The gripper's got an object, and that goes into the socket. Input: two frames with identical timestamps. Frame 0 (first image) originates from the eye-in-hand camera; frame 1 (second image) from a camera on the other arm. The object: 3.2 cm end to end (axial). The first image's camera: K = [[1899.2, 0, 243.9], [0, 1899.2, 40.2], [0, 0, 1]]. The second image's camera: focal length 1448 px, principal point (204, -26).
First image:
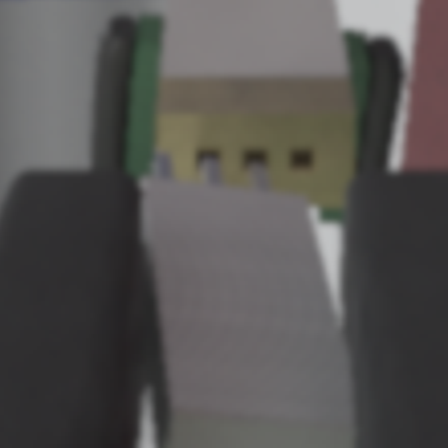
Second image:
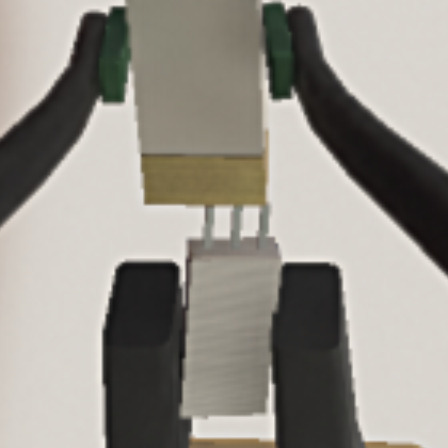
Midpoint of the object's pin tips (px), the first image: (209, 164)
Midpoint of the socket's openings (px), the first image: (255, 160)
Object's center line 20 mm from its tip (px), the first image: (239, 326)
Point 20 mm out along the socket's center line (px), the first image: (260, 286)
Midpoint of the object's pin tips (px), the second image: (238, 204)
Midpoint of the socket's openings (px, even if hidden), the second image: (207, 185)
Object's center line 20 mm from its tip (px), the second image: (227, 332)
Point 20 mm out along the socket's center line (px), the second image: (215, 305)
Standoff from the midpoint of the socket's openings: 4.4 mm
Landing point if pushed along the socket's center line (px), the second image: (236, 177)
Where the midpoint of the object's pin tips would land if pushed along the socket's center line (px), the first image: (210, 140)

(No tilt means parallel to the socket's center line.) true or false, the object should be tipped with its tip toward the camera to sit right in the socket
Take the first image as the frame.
false

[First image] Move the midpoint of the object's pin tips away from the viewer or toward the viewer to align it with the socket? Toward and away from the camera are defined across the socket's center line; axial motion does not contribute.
Away

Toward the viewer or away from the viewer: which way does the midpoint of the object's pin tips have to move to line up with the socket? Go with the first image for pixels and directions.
Away

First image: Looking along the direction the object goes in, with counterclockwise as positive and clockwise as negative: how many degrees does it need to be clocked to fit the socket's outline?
11.6°

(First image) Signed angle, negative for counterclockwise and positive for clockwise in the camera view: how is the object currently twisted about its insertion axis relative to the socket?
11.6°

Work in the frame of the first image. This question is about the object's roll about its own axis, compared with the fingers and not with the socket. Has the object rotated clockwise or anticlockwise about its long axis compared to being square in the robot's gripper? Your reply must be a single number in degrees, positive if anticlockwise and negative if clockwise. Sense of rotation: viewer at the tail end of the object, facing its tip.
-12.0

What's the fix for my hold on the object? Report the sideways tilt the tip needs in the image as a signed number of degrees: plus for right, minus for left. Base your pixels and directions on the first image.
5.8°

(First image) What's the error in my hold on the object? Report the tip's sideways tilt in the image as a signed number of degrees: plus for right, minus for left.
-5.8°

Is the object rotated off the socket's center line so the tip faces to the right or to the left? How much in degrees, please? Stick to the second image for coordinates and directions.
6.6° right

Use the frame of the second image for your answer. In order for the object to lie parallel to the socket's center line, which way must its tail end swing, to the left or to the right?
Right
